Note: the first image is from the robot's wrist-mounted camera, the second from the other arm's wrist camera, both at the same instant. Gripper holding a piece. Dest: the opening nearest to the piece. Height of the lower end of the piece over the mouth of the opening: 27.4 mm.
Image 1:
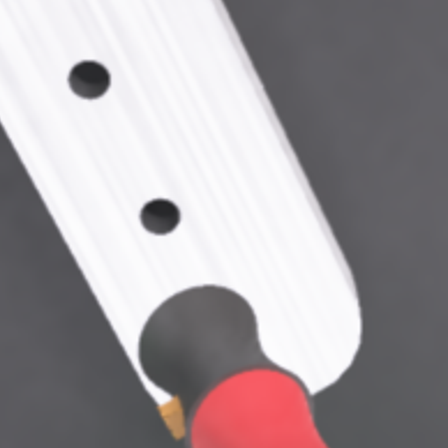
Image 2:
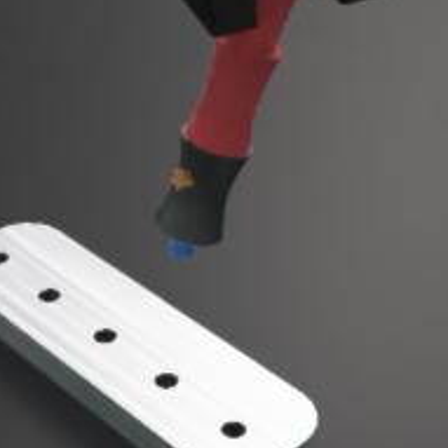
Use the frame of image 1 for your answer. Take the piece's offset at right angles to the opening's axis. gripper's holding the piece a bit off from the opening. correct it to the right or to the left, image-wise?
to the left
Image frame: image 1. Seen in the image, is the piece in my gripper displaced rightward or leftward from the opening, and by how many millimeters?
Rightward, 3.3 mm
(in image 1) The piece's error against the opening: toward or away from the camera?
Toward
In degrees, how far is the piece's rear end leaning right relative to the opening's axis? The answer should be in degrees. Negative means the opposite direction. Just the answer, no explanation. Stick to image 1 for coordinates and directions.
17
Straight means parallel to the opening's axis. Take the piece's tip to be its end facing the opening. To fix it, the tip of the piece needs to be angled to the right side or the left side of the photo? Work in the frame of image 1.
It needs to be angled to the right side.
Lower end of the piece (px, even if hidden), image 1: (184, 316)
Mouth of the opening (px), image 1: (160, 216)
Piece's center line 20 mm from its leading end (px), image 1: (244, 415)
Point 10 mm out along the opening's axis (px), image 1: (156, 254)
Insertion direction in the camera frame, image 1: [-0.14, -0.35, 0.93]
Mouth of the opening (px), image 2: (166, 380)
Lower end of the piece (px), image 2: (180, 252)
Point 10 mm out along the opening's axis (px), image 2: (165, 339)
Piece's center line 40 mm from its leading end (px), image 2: (252, 32)
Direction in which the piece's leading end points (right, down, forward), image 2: [-0.25, 0.75, 0.62]
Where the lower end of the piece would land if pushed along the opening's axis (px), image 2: (181, 372)
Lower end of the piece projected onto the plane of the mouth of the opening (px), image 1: (190, 205)
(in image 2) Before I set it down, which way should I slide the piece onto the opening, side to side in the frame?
Left
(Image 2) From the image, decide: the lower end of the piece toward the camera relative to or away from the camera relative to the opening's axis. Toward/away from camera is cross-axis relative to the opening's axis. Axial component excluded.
Away
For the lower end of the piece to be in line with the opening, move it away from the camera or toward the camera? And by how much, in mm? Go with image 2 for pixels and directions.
Toward, 2.3 mm
